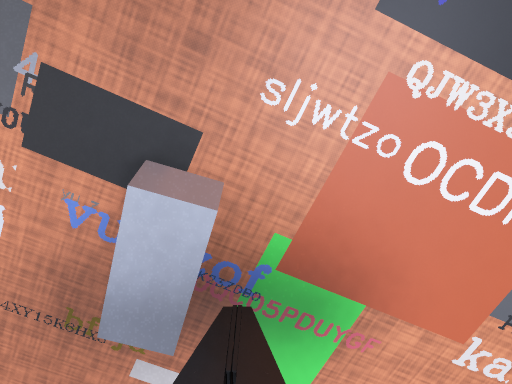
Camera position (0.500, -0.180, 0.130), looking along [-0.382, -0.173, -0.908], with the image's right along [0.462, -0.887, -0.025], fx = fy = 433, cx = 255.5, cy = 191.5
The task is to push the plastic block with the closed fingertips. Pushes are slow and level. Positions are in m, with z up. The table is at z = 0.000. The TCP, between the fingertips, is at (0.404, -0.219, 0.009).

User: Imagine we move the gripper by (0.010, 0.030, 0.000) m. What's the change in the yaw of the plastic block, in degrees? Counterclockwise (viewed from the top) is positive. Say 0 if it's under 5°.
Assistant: 0

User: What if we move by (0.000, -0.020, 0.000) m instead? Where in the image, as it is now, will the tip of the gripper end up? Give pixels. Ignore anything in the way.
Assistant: (286, 335)

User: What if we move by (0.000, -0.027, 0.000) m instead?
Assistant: (305, 343)

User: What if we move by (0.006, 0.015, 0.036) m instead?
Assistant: (190, 369)
